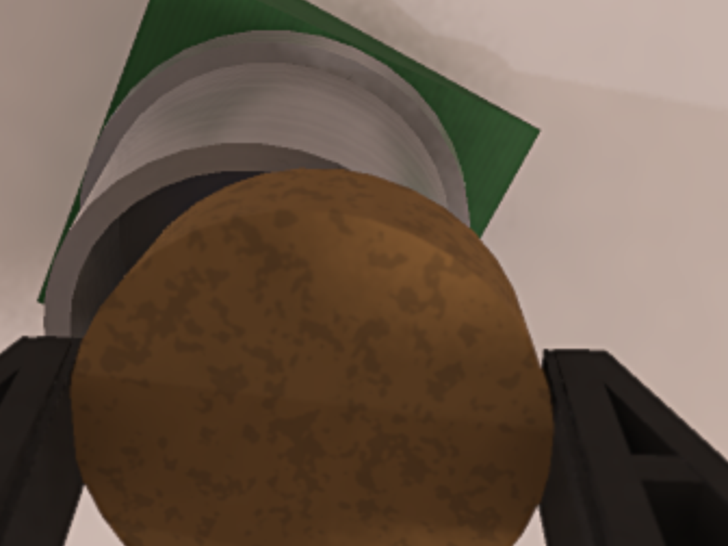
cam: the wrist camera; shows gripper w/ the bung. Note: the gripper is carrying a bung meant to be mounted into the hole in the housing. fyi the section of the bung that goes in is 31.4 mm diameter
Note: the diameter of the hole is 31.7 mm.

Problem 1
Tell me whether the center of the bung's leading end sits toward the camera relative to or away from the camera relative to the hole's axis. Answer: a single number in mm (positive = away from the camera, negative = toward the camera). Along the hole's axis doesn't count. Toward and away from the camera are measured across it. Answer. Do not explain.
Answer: -5.3

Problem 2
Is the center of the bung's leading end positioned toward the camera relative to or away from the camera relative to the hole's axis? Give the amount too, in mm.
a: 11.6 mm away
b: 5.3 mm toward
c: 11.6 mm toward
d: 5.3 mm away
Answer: b

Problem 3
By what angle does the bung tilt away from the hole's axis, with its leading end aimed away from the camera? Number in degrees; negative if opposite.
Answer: 2

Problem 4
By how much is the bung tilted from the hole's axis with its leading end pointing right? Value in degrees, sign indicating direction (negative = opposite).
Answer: 2

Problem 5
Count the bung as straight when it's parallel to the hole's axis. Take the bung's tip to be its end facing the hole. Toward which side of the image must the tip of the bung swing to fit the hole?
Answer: Left

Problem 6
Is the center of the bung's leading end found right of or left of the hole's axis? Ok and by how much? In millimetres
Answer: Right, 6.4 mm

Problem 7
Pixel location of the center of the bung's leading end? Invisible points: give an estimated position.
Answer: x=332, y=304

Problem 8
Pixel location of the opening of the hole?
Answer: x=250, y=343

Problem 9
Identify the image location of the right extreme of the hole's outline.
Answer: x=430, y=370

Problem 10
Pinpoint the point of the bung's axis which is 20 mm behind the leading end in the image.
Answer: x=310, y=422

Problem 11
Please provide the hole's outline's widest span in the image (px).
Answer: 364 px

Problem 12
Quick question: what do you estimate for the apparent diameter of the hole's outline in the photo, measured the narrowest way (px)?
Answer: 318 px

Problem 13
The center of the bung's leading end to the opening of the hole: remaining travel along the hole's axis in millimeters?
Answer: 0.7 mm

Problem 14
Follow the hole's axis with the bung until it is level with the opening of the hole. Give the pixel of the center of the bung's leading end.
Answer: x=333, y=300

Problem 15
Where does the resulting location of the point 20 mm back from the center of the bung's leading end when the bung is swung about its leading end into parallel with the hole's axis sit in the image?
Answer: x=320, y=431
